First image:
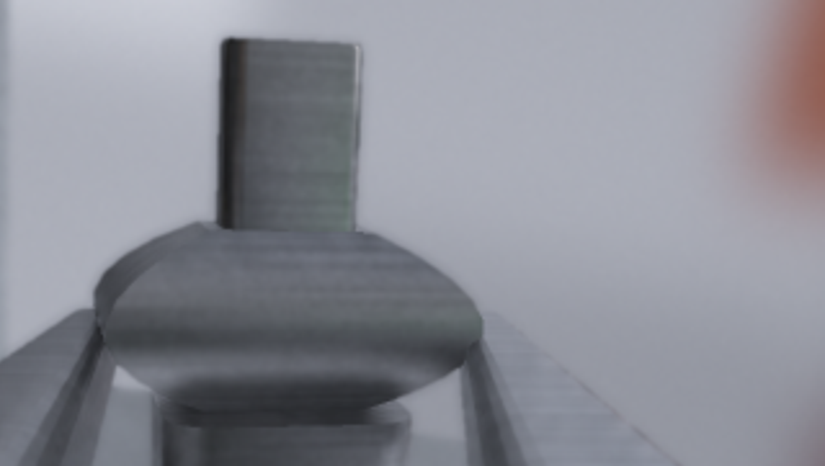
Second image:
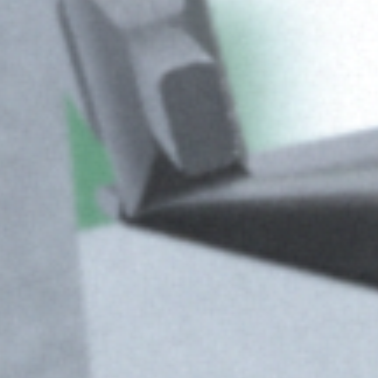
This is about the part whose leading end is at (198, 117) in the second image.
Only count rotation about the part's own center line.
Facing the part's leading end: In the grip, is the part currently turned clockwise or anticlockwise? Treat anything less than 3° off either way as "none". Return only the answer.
Anticlockwise
